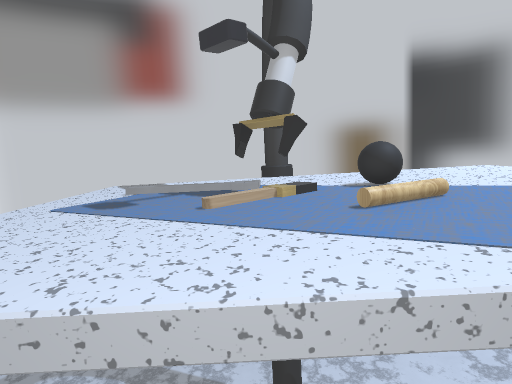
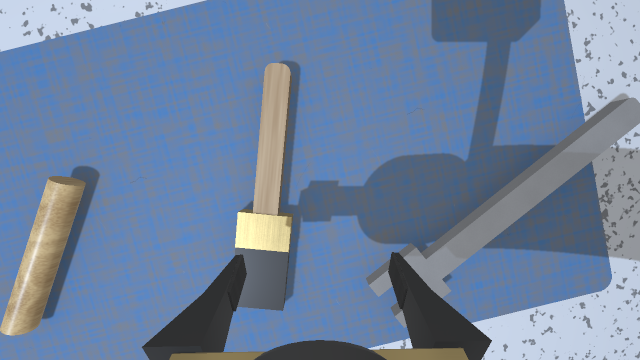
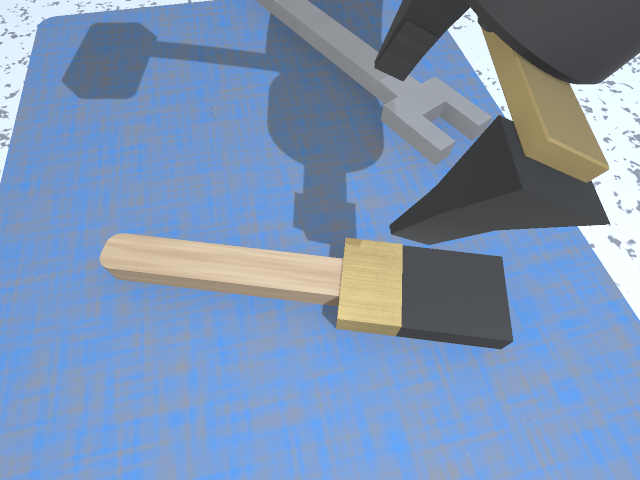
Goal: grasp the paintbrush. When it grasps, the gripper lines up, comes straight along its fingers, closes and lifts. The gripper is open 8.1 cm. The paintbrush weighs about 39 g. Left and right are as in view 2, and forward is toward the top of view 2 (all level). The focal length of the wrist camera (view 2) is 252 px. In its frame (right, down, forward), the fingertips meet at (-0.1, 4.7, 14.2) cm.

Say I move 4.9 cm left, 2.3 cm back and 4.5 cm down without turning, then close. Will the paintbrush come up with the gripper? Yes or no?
Yes
